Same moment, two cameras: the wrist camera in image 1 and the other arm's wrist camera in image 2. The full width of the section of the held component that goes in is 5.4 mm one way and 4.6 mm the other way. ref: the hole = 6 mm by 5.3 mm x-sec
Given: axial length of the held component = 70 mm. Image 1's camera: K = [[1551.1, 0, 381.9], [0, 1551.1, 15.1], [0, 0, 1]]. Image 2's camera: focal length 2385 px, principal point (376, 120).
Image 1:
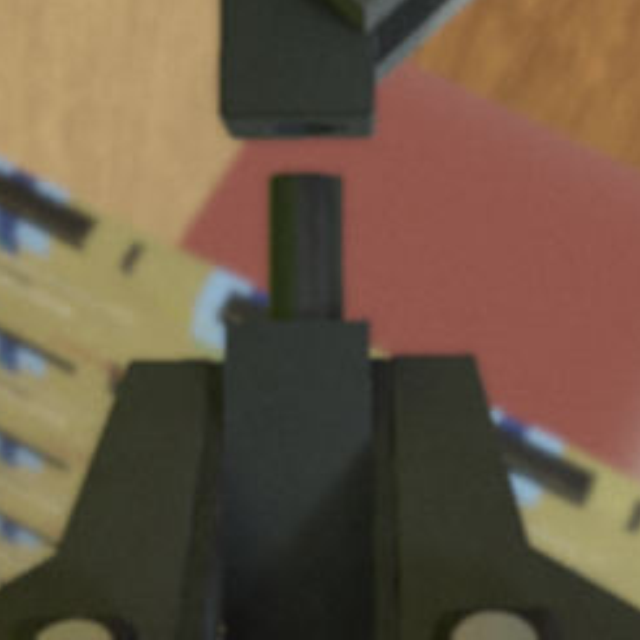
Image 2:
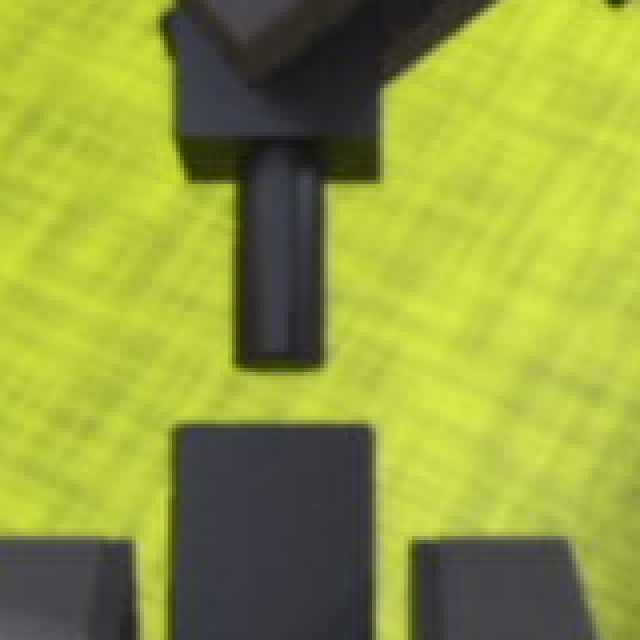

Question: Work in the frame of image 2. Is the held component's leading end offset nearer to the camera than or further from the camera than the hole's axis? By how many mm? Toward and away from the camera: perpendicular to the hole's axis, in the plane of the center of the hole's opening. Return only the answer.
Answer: 0 mm
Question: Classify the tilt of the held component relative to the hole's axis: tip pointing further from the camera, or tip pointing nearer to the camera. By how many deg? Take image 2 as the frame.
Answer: 0°
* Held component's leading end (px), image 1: (299, 176)
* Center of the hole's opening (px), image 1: (299, 129)
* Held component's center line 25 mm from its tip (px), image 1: (301, 546)
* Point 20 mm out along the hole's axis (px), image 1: (301, 417)
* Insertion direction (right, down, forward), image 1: [-0.02, -0.97, 0.25]
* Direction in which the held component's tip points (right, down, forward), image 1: [-0.02, -0.97, 0.25]
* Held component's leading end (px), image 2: (278, 367)
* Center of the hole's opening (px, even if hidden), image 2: (277, 436)
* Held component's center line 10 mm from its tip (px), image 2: (280, 168)
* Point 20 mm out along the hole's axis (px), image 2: (282, 41)
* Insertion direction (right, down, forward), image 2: [0.00, 0.96, -0.26]
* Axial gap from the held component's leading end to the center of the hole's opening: 3 mm
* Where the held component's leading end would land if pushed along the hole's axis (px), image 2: (277, 436)
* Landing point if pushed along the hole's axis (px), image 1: (299, 129)
